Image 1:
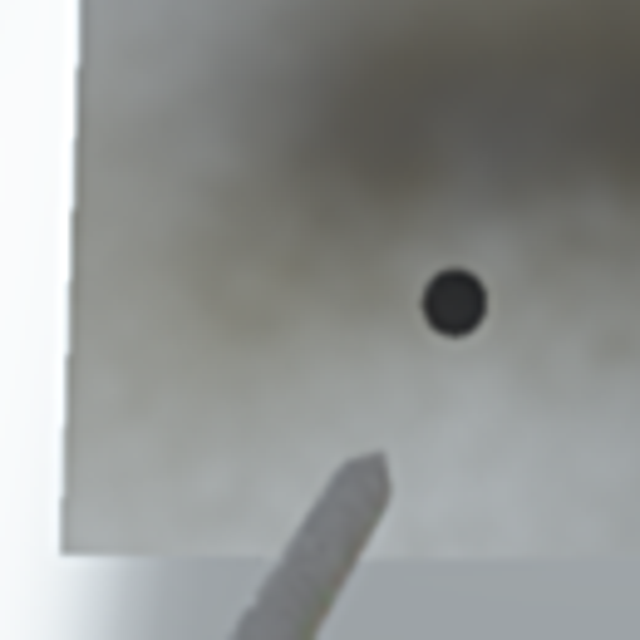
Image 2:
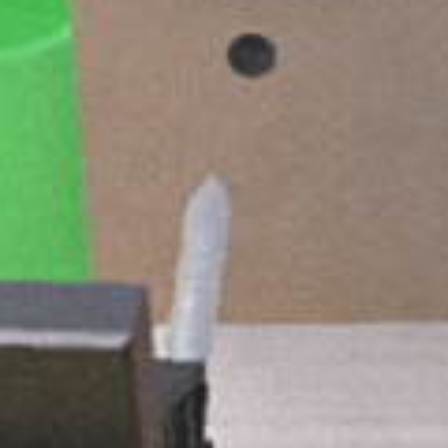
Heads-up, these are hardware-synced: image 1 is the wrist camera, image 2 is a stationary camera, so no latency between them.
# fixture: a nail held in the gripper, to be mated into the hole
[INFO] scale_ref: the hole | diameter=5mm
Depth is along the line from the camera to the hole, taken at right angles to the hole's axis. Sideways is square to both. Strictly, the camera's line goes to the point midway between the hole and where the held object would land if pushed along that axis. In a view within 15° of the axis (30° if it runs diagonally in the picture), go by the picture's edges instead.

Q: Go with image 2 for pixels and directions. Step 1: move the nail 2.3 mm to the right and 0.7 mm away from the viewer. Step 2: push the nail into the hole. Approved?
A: No. Swing the nail's tail end 2 deg away from the viewer, pivoting on its leading end. Then make that move, and slide it straight in.
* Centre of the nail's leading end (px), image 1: (381, 455)
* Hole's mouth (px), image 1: (454, 303)
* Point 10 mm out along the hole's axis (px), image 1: (433, 345)
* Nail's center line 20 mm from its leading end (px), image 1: (293, 602)
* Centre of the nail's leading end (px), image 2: (213, 178)
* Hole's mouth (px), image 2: (251, 55)
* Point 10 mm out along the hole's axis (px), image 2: (246, 107)
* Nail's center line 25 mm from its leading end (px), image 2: (191, 327)
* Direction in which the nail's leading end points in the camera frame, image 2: [0.05, -0.34, 0.94]
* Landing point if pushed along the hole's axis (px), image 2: (229, 47)
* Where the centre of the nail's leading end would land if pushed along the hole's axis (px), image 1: (441, 334)

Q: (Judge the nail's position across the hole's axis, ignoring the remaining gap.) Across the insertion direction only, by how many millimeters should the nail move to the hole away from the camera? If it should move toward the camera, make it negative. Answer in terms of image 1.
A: -2.4 mm
